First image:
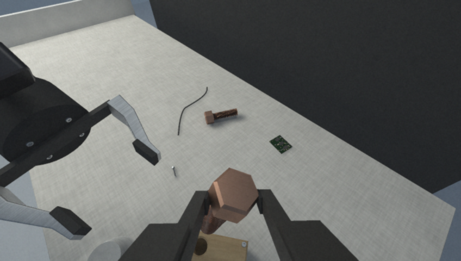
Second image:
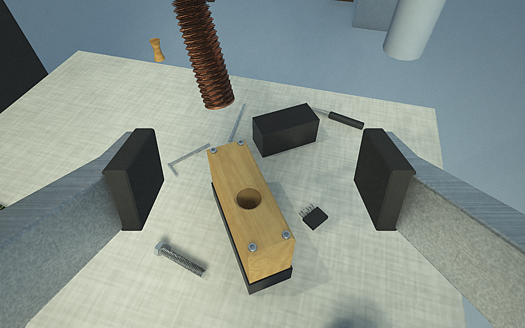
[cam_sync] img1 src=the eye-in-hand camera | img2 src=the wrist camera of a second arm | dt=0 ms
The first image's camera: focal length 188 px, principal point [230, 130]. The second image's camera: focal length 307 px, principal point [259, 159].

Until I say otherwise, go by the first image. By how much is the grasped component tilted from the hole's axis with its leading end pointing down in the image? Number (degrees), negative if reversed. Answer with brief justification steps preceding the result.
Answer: Leading end at [208, 224]
50 mm back along its center line: [222, 207]
If it were straight, that would be at [201, 207]
The difference has a component of 1.9 px up in the image
At about 1.24 px/mm, that's 1.9 / 1.24 = 1.5 mm
Its back end leans asin(1.5 / 50) = 2° that way, so its leading end points down in the image
Answer: 2
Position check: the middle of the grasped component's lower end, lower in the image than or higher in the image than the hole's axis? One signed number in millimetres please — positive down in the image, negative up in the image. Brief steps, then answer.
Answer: Leading end at [208, 224], hole at [199, 246]
Gap along the axis ≈ 84.7 mm
Pushed straight in, it lands at [214, 240]
Its miss has a component of 5.4 px up in the image
Scale that way ≈ 0.85 px/mm
Offset = 5.4 / 0.85 = 6.4 mm
Answer: -6.4
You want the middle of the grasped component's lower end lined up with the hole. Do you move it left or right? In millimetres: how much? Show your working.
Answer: Leading end at [208, 224], hole at [199, 246]
Gap along the axis ≈ 84.7 mm
Pushed straight in, it lands at [214, 240]
Its miss has a component of 14.7 px right
Scale that way ≈ 0.74 px/mm
Offset = 14.7 / 0.74 = 19.9 mm
Answer: left, 19.9 mm
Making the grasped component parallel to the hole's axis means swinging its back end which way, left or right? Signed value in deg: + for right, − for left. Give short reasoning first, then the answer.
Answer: Leading end at [208, 224]
50 mm back along its center line: [222, 207]
If it were straight, that would be at [201, 207]
The difference has a component of 20.3 px right
At about 1.21 px/mm, that's 20.3 / 1.21 = 16.8 mm
Its back end leans asin(16.8 / 50) = 20° that way, so its leading end points left
Answer: -20
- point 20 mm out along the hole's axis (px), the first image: [197, 243]
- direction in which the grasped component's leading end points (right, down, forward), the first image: [-0.32, 0.64, 0.70]
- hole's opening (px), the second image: [248, 196]
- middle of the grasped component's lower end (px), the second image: [220, 103]
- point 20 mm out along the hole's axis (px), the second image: [248, 182]
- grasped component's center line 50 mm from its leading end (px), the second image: [194, 17]
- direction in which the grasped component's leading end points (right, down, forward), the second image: [0.21, 0.81, 0.54]
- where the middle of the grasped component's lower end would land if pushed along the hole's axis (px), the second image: [230, 183]
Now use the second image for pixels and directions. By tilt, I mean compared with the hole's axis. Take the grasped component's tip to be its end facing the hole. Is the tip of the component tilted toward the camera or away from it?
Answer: toward
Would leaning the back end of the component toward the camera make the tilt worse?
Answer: No
